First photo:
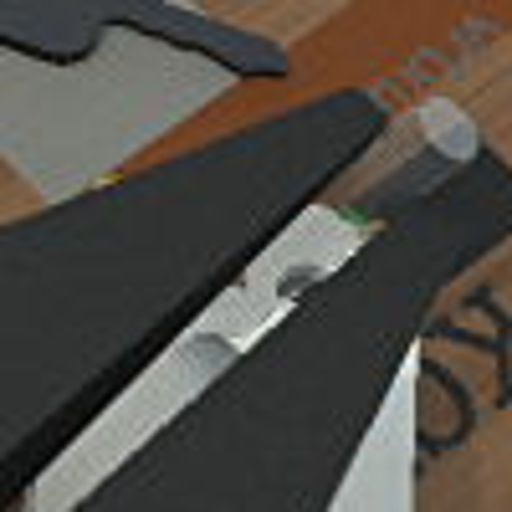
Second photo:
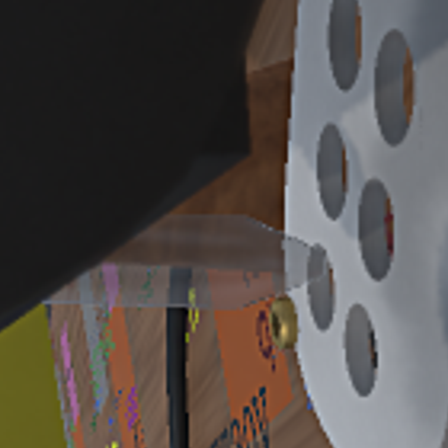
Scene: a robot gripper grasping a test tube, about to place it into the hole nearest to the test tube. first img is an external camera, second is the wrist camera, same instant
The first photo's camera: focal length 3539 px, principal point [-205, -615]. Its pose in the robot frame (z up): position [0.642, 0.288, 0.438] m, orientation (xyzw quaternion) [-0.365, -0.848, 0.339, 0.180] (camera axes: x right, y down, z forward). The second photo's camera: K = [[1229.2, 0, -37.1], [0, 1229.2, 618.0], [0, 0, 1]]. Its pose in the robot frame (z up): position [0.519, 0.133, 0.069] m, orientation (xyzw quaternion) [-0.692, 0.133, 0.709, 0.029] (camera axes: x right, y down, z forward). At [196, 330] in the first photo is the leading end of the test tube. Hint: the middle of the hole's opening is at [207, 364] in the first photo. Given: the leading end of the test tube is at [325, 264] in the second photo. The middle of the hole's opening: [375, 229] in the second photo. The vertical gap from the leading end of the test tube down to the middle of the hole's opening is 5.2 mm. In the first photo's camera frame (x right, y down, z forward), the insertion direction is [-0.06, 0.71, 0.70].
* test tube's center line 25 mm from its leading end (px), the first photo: [307, 241]
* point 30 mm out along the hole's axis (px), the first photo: [241, 240]
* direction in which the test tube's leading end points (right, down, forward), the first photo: [-0.48, 0.61, 0.63]
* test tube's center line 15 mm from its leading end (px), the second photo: [164, 261]
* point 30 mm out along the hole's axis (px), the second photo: [53, 278]
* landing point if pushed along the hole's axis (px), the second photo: [381, 256]
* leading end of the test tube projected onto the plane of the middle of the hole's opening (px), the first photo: [191, 351]
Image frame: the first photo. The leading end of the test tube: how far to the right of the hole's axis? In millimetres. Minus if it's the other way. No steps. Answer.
-2.5
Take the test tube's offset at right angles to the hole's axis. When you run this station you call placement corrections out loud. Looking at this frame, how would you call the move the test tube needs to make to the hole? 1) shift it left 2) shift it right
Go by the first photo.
2
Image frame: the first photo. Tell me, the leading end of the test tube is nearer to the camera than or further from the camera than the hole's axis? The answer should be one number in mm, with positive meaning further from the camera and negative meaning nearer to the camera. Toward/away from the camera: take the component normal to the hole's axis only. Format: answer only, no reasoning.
1.1
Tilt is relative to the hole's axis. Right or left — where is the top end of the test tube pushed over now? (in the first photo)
It is pushed over to the right.
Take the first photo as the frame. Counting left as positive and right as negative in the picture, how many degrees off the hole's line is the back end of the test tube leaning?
-24.5°
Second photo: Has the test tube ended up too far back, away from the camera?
No
